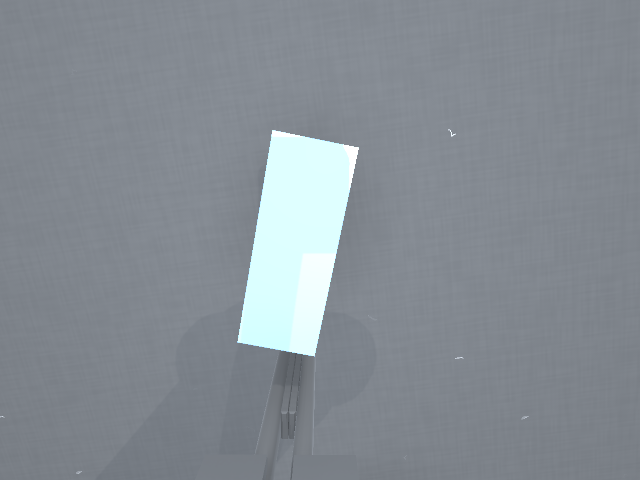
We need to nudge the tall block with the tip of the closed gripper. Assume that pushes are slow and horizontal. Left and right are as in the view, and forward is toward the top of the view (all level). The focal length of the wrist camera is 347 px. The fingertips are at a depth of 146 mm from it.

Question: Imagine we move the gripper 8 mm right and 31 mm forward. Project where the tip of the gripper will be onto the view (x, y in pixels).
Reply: (316, 290)

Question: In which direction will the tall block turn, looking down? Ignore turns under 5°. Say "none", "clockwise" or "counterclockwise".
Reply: counterclockwise

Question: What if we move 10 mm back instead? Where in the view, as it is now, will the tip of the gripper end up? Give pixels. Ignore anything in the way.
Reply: (297, 381)

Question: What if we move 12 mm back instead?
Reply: (297, 385)
